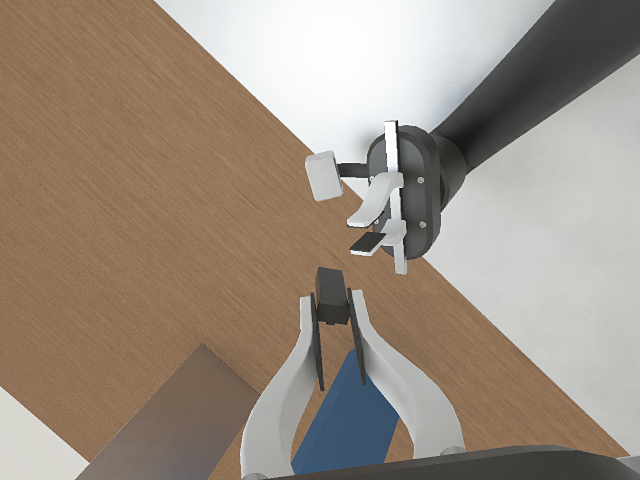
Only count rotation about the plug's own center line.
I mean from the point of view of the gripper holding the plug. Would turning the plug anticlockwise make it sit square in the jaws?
yes
